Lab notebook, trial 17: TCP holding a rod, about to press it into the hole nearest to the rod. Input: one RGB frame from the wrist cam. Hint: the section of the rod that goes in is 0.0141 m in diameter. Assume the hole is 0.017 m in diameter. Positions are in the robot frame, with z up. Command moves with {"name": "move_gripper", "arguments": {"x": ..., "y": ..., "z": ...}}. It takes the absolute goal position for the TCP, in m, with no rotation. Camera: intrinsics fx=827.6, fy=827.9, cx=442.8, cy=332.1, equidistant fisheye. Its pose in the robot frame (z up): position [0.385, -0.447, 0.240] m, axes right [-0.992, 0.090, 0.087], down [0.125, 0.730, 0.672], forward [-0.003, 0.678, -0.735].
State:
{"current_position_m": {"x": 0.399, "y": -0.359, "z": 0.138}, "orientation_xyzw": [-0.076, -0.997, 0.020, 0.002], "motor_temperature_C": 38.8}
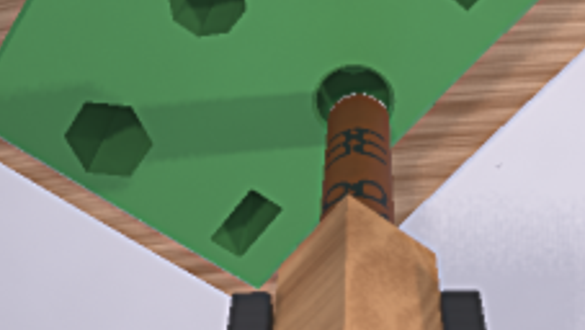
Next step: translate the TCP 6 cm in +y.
{"name": "move_gripper", "arguments": {"x": 0.399, "y": -0.299, "z": 0.138}}
